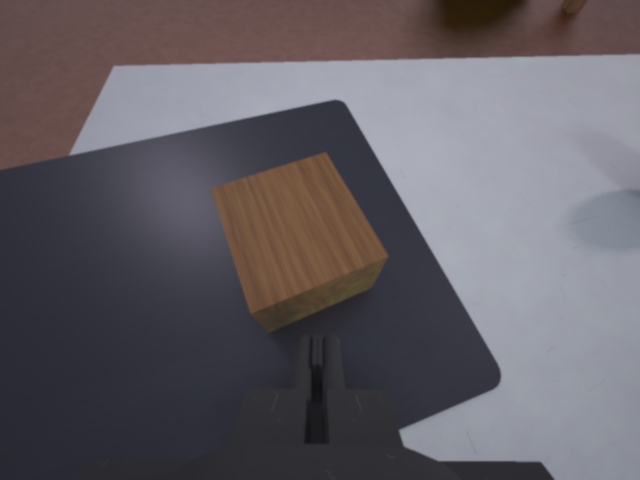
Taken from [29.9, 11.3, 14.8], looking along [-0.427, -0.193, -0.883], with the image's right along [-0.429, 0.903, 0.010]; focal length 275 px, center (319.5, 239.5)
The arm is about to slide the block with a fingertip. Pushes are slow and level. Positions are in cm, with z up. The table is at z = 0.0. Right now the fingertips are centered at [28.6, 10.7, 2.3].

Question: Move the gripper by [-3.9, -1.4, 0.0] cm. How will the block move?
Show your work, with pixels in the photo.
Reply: The push goes from [317, 349] to [326, 260].
In the photo, it goes mostly up.
The center of mass is at [297, 241].
The push's line passes right of the center of mass.
Pushing up, right of the center of mass, turns it counterclockwise.
Answer: It slides, and turns counterclockwise by about 10° (seen from above).

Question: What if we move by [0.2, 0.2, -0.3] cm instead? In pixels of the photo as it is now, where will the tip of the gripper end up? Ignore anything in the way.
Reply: [320, 357]
